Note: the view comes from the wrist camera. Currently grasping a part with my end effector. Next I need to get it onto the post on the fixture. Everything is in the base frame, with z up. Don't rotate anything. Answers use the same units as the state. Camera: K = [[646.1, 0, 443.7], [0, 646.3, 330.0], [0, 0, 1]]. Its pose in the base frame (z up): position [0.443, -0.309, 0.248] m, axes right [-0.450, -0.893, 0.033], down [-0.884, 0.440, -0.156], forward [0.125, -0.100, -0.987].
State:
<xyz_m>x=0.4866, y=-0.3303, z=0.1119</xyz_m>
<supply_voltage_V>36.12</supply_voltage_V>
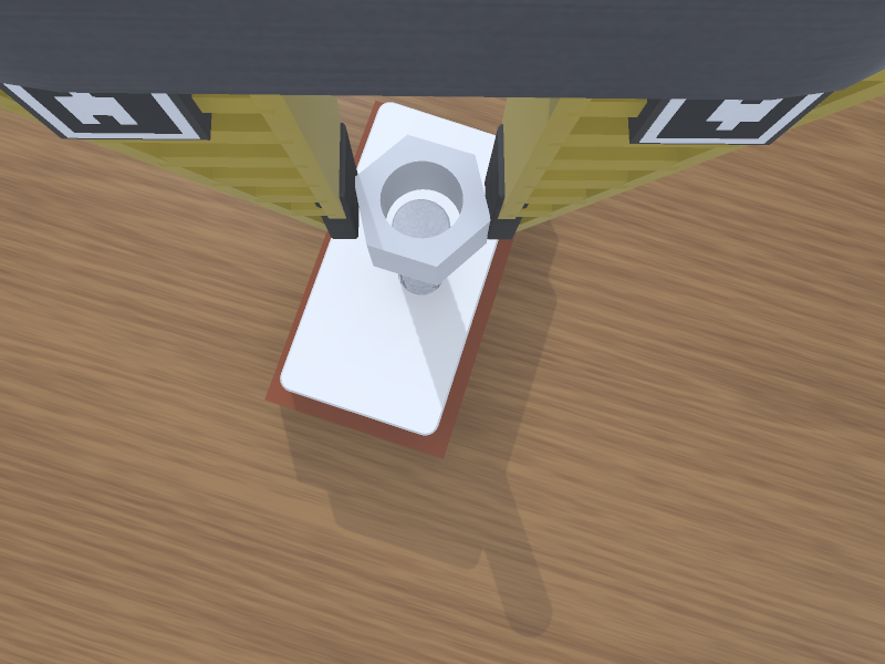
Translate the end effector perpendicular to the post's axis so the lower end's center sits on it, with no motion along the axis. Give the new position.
x=0.4931, y=-0.3328, z=0.1119
